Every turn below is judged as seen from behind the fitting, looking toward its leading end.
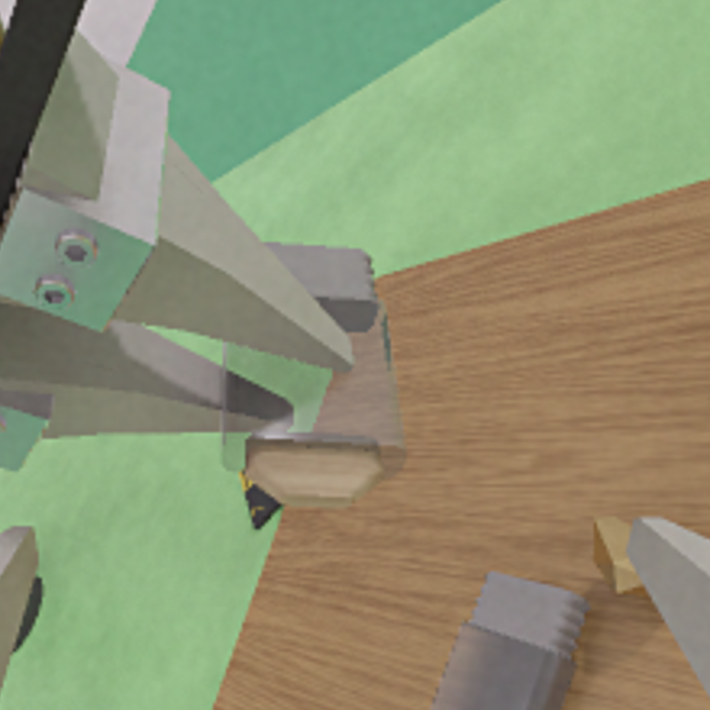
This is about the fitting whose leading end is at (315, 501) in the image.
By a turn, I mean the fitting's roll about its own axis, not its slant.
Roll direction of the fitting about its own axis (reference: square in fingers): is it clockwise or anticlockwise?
clockwise
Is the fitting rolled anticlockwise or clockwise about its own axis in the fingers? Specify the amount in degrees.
24.6° clockwise
